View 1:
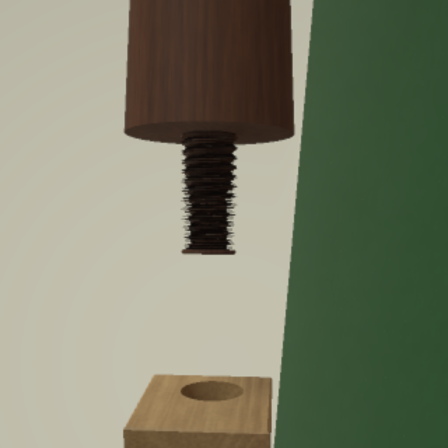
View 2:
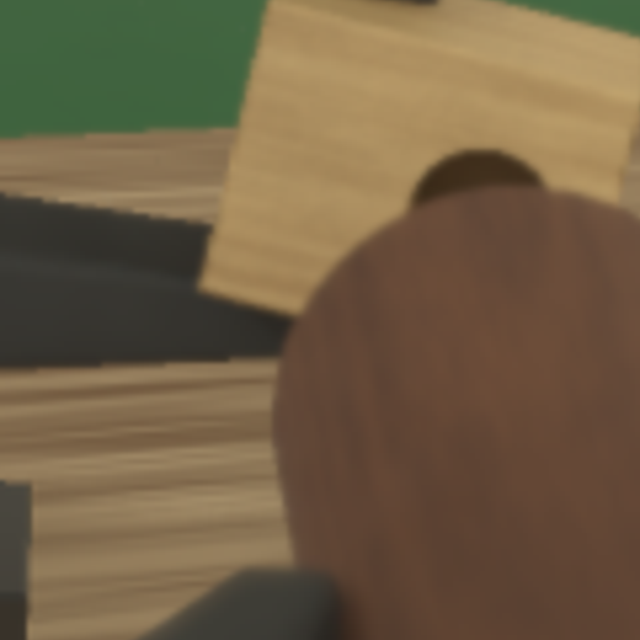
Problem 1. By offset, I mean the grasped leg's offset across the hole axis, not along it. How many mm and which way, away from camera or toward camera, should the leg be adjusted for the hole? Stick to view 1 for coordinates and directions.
1.5 mm toward the camera.
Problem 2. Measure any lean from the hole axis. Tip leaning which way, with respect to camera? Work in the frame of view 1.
Toward the camera.
